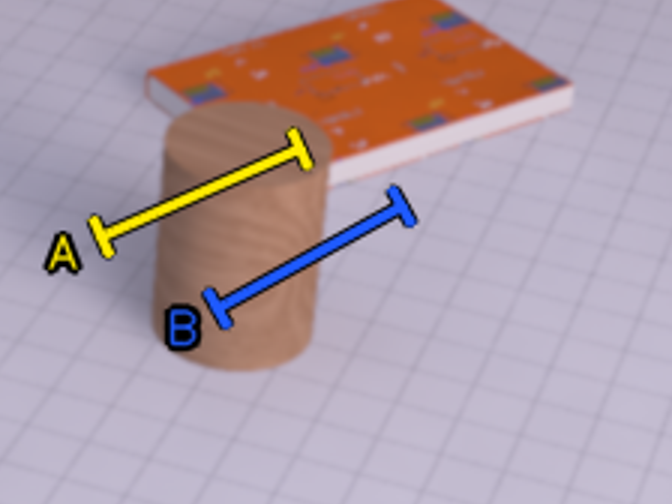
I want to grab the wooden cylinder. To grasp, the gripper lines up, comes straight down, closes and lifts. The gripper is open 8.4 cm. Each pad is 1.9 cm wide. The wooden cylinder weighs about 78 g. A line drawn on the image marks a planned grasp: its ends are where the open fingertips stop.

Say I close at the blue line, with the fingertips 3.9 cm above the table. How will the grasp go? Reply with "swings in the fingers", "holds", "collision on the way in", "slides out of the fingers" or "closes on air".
slides out of the fingers
